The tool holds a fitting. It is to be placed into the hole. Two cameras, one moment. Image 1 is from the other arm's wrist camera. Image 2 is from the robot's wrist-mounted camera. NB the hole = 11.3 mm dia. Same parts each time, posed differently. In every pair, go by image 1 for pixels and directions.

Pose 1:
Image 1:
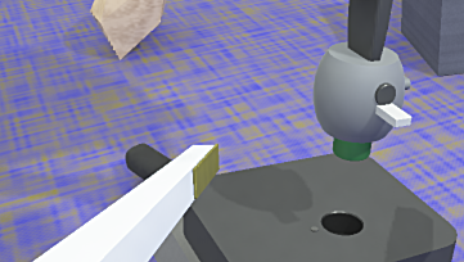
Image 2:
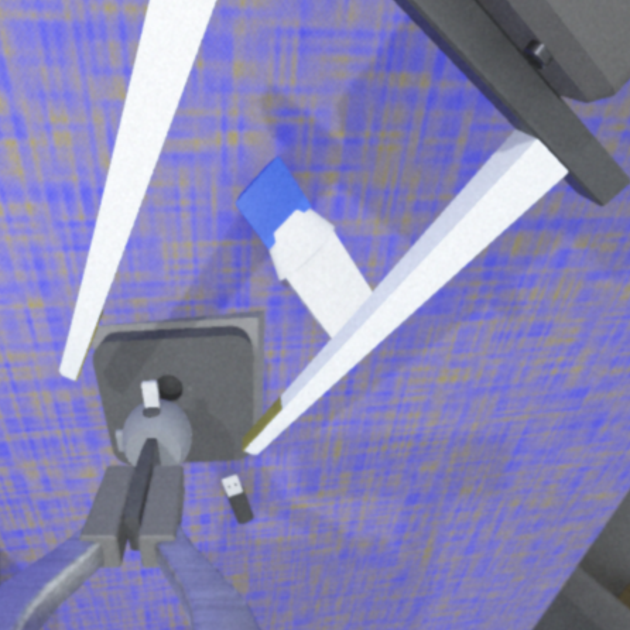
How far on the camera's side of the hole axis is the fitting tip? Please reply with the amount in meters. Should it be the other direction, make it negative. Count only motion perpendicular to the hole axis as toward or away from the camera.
0.0000
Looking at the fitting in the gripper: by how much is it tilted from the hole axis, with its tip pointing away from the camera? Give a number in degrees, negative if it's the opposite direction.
0.0
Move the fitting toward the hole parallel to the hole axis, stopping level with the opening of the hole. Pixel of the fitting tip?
[342, 223]
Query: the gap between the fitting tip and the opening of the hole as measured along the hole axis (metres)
0.0220 m

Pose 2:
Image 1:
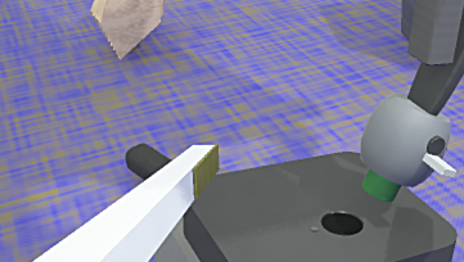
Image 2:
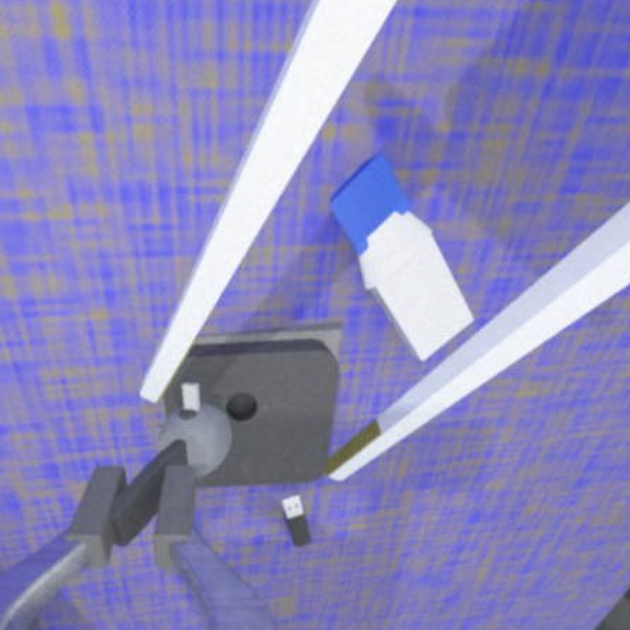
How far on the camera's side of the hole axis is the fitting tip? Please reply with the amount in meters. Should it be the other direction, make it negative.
-0.0057
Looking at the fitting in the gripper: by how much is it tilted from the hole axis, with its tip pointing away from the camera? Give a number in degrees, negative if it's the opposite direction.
-12.0
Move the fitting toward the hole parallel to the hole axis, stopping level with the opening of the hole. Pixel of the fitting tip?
[373, 216]
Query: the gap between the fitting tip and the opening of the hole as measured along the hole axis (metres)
0.0076 m

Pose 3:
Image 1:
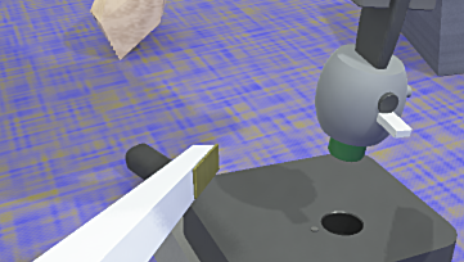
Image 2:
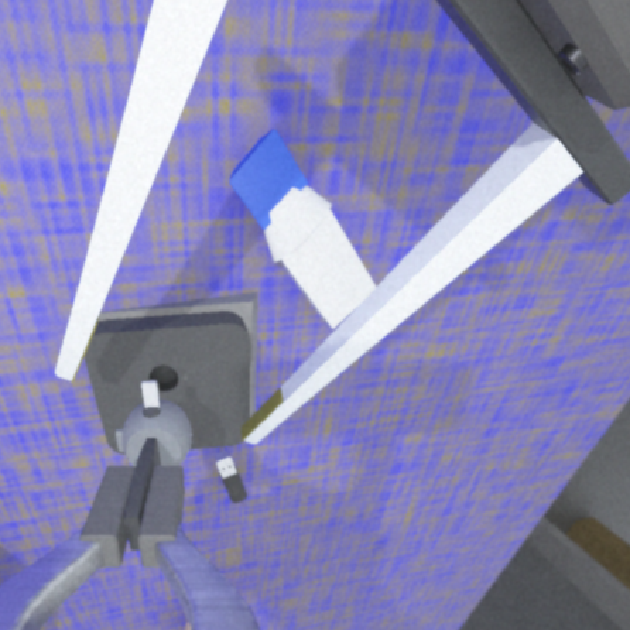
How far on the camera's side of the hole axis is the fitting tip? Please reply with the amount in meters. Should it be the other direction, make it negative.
-0.0024
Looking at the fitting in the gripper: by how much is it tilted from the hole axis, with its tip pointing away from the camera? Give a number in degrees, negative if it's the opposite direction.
2.9
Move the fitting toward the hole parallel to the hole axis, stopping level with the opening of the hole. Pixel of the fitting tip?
[337, 217]
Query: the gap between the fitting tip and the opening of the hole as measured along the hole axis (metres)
0.0207 m

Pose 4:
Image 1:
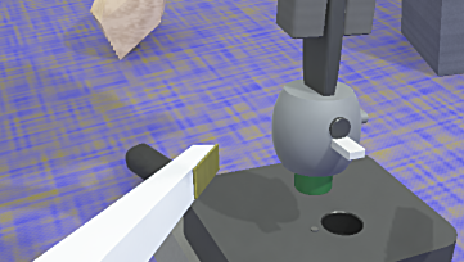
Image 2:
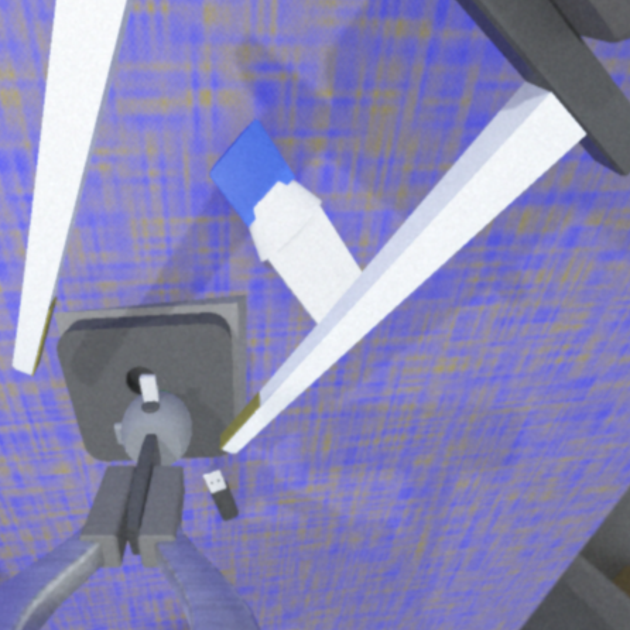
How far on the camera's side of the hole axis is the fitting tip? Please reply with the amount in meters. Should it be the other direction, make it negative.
0.0029
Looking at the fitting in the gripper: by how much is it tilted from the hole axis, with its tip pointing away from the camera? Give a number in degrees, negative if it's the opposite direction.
-3.5
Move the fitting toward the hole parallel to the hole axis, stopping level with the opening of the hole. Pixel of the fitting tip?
[309, 225]
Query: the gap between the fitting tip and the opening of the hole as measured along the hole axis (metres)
0.0122 m
